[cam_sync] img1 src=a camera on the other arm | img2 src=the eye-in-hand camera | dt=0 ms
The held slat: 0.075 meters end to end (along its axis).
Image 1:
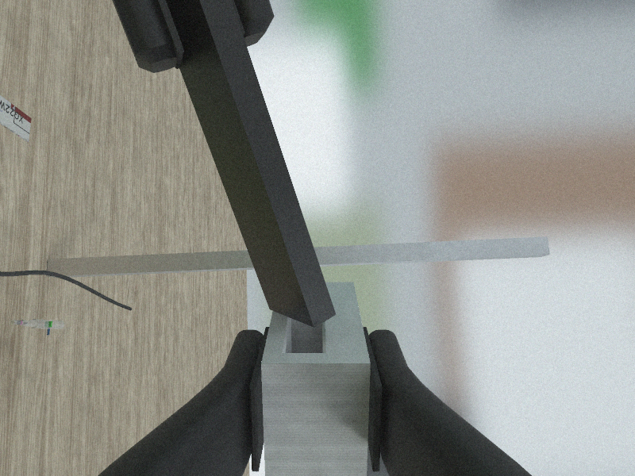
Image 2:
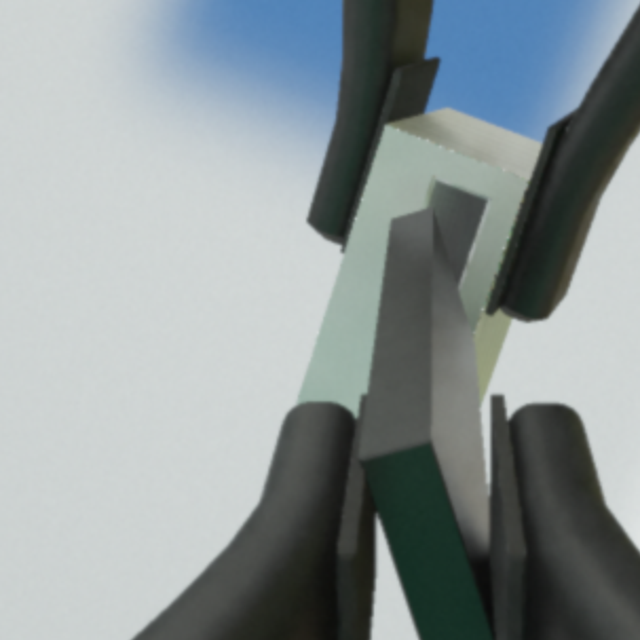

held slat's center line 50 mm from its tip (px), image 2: (432, 434)
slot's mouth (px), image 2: (435, 263)
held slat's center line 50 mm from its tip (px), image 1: (224, 97)
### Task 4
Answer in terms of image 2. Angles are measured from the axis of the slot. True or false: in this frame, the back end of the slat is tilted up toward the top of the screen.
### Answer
False
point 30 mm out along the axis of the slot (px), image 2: (362, 313)
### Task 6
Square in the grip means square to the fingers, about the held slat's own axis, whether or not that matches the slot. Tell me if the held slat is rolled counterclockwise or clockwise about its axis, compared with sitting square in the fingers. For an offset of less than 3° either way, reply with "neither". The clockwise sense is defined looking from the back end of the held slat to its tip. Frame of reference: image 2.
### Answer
counterclockwise
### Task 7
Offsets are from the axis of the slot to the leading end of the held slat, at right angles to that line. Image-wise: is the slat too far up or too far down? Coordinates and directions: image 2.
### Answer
Too far down
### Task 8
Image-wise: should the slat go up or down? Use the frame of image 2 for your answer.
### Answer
Up
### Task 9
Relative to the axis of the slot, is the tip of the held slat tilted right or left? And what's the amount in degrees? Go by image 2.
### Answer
left, 17°
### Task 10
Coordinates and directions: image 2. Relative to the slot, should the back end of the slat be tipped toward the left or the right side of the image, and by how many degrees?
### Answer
Toward the left side, 17 degrees
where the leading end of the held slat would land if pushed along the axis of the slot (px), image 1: (301, 324)
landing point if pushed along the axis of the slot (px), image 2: (439, 276)
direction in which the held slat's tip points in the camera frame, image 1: [0.30, 0.92, 0.26]
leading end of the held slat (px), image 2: (433, 281)
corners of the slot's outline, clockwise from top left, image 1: (290, 307), (322, 307), (323, 351), (285, 351)
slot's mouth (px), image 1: (305, 327)
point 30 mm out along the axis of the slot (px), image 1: (304, 198)
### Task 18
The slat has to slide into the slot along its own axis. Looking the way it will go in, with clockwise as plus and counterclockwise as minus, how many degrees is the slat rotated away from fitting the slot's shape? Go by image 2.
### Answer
-35°
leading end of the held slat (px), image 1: (300, 312)
